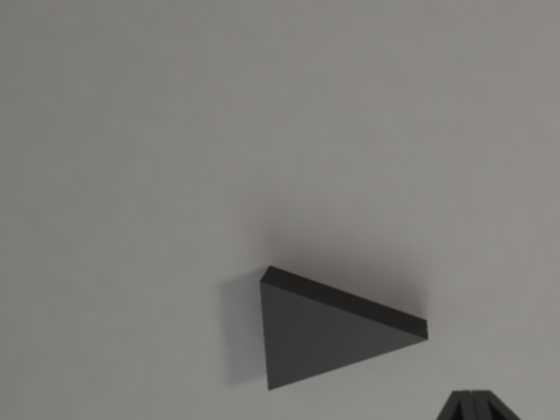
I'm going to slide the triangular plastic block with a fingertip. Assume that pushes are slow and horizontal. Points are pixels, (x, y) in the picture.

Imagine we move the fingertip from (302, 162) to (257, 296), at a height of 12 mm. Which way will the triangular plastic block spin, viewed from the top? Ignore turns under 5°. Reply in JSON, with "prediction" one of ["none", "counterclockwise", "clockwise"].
{"prediction": "counterclockwise"}
